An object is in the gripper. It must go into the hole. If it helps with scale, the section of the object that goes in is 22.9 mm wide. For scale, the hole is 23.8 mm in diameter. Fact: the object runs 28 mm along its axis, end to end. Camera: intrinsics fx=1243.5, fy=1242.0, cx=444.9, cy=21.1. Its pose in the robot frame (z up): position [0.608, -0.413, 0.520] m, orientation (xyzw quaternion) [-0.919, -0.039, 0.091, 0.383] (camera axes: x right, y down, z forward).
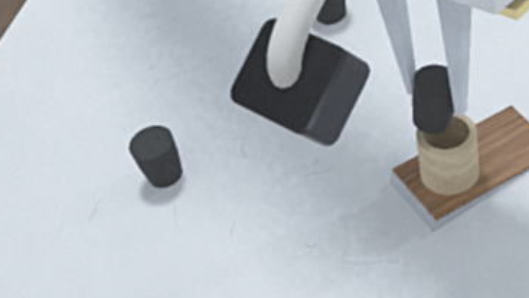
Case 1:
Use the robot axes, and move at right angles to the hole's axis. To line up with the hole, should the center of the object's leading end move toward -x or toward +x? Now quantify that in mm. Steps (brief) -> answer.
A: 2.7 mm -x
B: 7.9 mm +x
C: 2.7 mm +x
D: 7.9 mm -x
Move to the right ≈ 7.1 mm, along [0.97, 0.22, -0.08]
Move away from the viewer ≈ -4.5 mm, along [-0.22, 0.97, -0.04]
x: 7.1 × 0.97 + -4.5 × -0.22 = 7.9 mm
Answer: B
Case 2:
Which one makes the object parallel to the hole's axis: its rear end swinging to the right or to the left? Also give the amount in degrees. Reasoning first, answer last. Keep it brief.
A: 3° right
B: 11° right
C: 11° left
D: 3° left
Leading end at (431, 120)
20 mm back along its center line: (435, 91)
If it were straight, that would be at (428, 93)
The difference has a component of 7.9 px to the right
At about 2.01 px/mm, that's 7.9 / 2.01 = 3.9 mm
Its rear end leans asin(3.9 / 20) = 11° that way, so its leading end points to the left
Answer: C
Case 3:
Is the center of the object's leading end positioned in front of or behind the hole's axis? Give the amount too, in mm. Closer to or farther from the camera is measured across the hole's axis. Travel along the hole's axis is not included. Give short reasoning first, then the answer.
Leading end at (431, 120), hole at (446, 132)
Gap along the axis ≈ 4.7 mm
Pushed straight in, it lands at (431, 127)
Its miss has a component of 6.4 px away from the viewer
Scale that way ≈ 1.42 px/mm
Offset = 6.4 / 1.42 = 4.5 mm
Answer: Behind, 4.5 mm
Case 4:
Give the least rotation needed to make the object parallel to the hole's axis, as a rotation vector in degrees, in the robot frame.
[4, -11, 0]
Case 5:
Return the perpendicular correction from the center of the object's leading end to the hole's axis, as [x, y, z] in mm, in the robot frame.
[7.9, -2.8, -0.3]
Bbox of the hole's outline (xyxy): [422, 115, 469, 149]
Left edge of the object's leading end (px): (412, 120)
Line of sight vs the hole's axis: 44°
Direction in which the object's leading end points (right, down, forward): [-0.13, 0.78, 0.62]
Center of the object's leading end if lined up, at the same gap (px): (445, 125)
